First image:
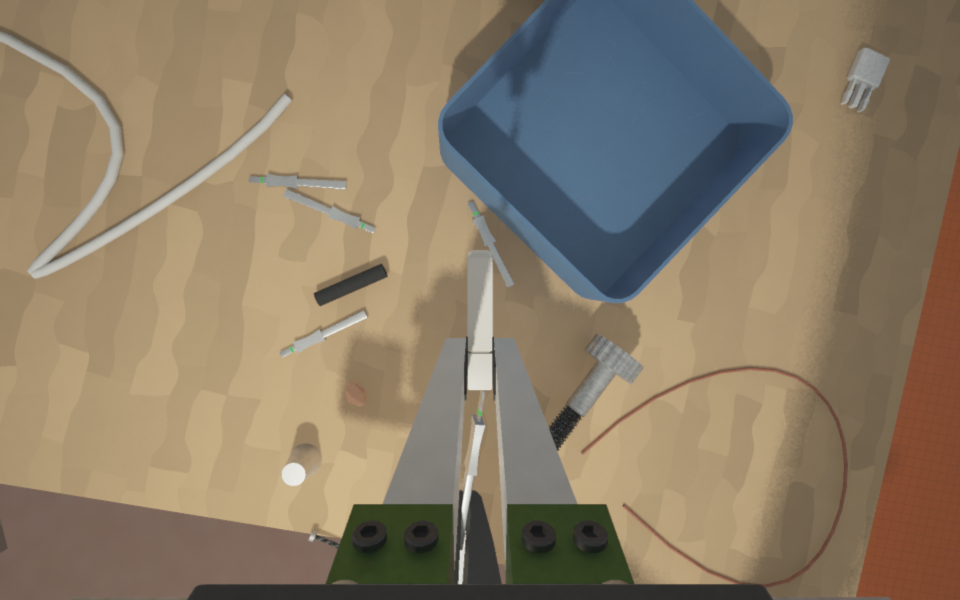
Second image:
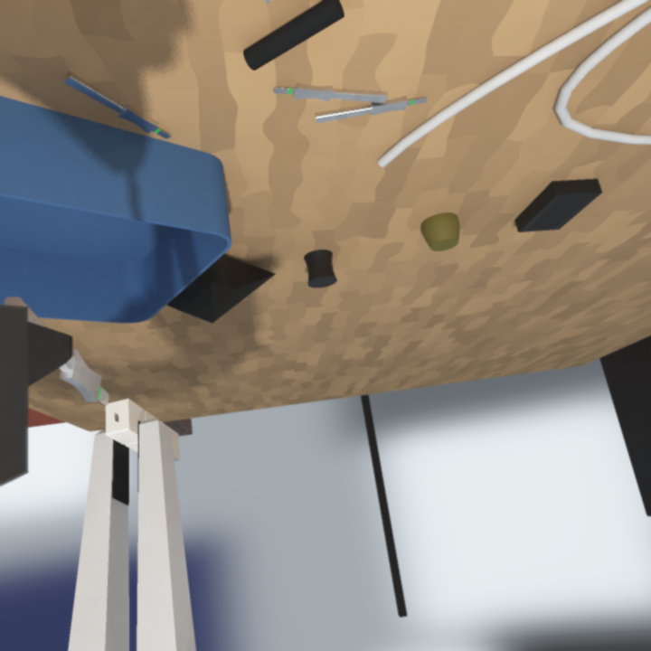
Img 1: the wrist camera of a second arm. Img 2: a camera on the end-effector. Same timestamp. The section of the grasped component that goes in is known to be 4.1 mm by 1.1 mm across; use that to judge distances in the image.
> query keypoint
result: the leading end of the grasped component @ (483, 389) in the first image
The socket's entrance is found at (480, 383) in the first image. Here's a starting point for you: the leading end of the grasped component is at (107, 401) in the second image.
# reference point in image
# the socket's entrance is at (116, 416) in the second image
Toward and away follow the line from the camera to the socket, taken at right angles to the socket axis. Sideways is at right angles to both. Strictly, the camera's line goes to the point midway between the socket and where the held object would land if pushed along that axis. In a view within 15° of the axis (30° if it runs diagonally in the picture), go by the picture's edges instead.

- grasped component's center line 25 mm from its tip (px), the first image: (473, 451)
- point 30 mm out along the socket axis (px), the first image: (480, 460)
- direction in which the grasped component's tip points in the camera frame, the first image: [0.15, -0.97, -0.20]
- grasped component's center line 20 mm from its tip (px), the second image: (84, 379)
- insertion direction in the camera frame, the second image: [0.16, 0.43, 0.89]
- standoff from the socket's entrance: 3.9 mm
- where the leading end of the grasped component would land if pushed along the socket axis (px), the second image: (112, 404)
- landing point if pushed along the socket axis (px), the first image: (483, 379)
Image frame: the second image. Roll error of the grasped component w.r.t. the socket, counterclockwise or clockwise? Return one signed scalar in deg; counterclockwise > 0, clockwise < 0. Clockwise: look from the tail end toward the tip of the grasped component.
-10
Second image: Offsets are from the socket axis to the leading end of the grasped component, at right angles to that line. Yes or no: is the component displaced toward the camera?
No
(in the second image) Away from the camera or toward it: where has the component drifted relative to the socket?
Away from it
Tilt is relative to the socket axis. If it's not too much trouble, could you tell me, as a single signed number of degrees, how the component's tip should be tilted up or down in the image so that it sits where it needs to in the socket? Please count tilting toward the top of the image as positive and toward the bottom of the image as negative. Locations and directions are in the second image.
+5°
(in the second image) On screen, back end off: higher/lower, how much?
Higher, 5°
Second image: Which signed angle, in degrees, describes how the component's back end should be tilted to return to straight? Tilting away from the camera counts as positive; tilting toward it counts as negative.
+7°
